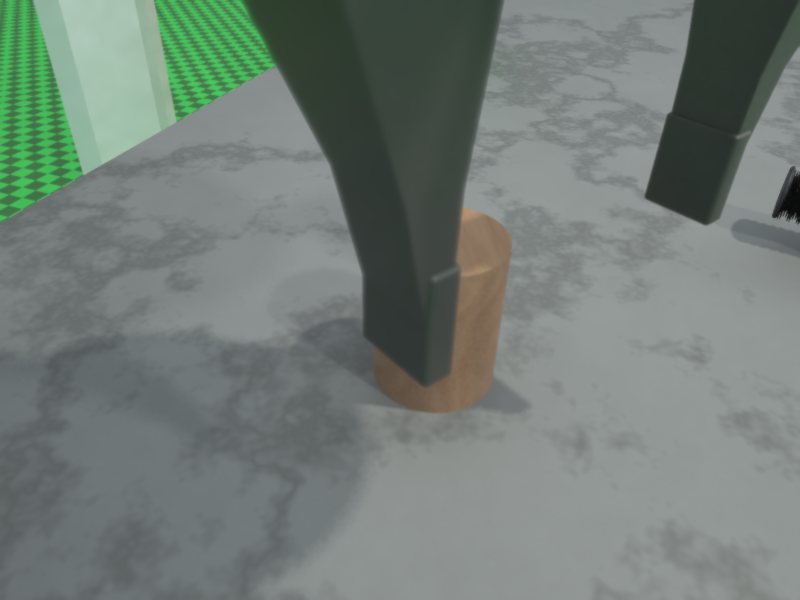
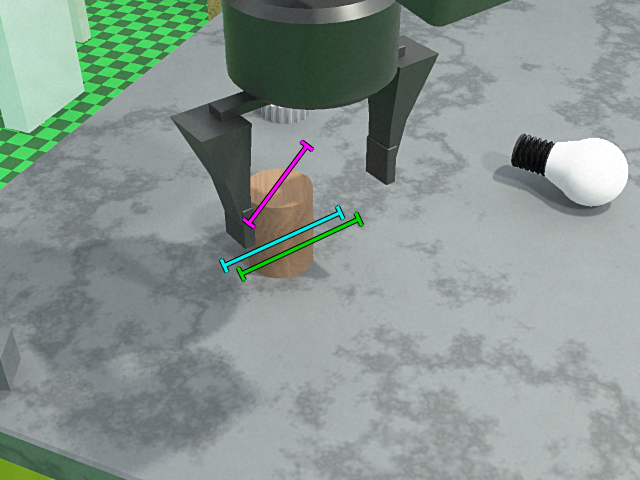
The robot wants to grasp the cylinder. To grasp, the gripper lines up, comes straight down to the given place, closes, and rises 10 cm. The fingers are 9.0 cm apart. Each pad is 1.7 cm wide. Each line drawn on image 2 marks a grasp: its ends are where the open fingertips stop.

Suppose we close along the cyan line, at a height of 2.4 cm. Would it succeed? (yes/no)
yes

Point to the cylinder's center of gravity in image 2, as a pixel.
(279, 223)
